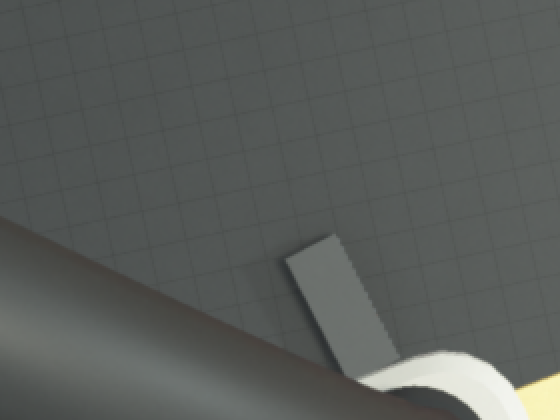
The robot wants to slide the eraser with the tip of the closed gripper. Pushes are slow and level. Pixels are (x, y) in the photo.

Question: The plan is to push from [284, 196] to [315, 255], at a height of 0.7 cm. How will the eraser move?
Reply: It slides along with almost no turn.
